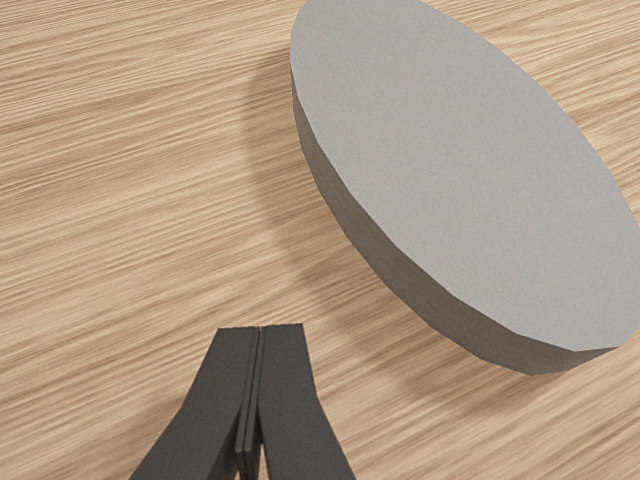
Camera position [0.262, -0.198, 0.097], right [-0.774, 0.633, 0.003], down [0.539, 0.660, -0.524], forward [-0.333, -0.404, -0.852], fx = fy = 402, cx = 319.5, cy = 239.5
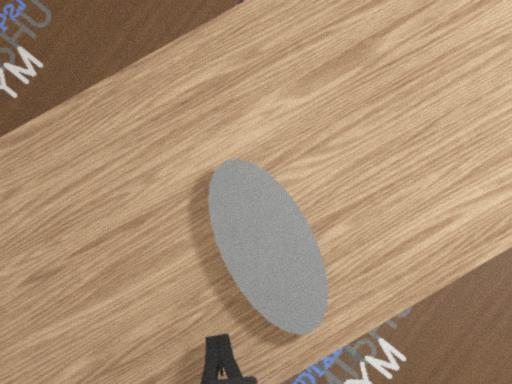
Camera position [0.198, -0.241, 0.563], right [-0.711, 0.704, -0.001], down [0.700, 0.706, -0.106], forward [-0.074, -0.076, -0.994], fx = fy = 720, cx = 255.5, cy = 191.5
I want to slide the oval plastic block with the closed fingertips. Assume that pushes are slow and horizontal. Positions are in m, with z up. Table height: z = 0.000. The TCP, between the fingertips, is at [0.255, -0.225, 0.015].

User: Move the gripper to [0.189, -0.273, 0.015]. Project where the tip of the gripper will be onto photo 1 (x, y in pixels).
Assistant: [349, 92]

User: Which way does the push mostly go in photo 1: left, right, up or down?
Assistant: up

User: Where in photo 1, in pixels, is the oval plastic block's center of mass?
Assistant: [425, 136]

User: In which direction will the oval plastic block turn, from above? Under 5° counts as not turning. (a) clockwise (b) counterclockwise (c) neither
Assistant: a

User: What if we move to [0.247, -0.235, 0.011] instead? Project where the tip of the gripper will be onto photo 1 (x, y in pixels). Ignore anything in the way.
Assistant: [268, 293]
